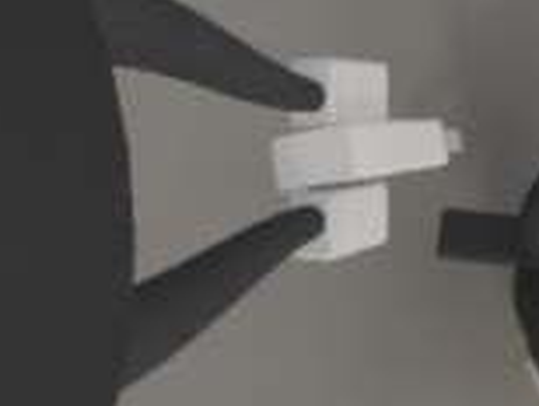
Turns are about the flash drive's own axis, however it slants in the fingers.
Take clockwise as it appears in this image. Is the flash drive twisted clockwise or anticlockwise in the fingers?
Anticlockwise

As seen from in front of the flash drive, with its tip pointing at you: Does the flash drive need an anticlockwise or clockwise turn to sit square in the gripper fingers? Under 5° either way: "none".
Anticlockwise

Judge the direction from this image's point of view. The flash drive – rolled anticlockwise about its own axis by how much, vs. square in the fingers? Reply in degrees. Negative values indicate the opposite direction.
11
